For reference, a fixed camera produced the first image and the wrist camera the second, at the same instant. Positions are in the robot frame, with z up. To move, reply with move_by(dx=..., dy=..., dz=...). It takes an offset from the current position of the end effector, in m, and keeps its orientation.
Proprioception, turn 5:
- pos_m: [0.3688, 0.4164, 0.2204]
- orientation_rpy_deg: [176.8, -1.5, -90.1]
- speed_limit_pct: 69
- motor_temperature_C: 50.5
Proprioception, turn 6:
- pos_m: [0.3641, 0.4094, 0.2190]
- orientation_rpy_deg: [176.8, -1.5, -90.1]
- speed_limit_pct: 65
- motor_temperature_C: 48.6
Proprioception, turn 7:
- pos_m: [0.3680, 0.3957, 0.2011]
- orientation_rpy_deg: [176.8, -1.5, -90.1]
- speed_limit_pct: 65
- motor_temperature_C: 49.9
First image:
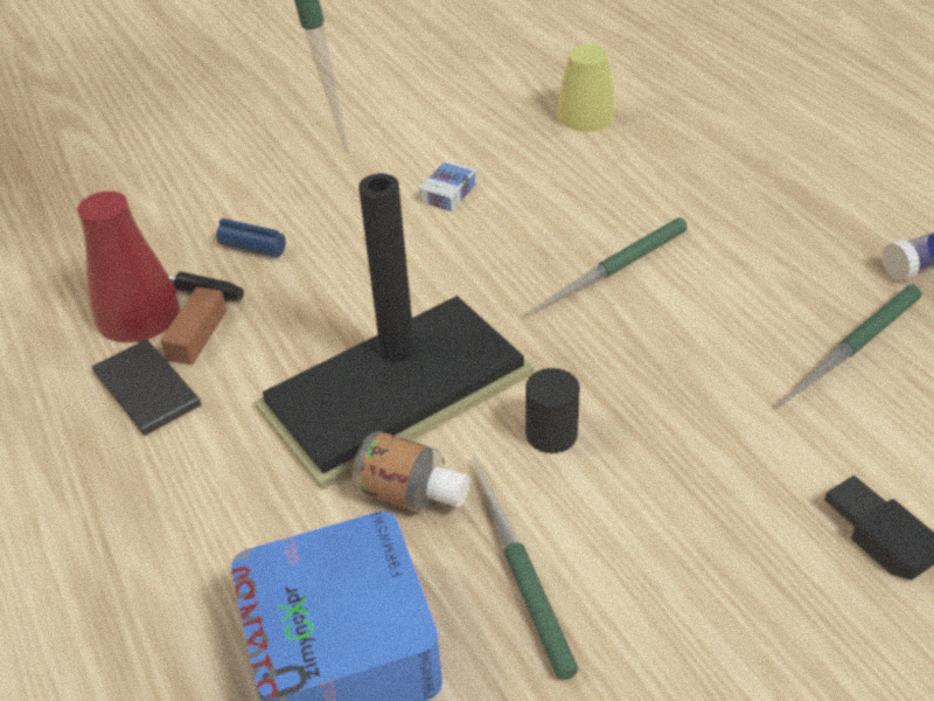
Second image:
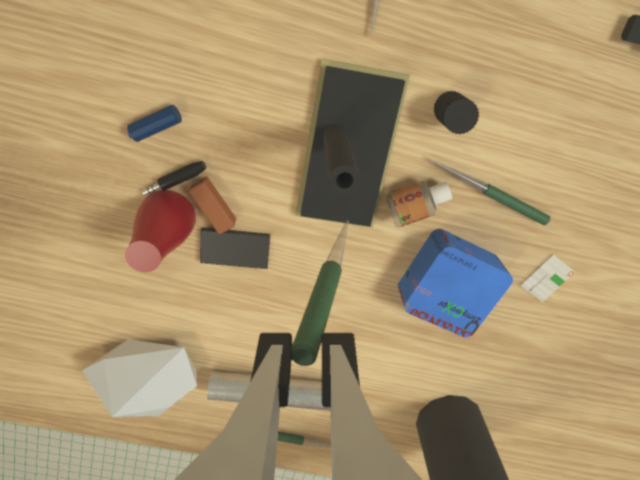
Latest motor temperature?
49.9 C

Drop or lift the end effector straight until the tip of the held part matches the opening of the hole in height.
move_by(dx=0.0000, dy=0.0000, dz=-0.0205)

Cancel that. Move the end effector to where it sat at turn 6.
move_by(dx=-0.0039, dy=0.0137, dz=0.0179)
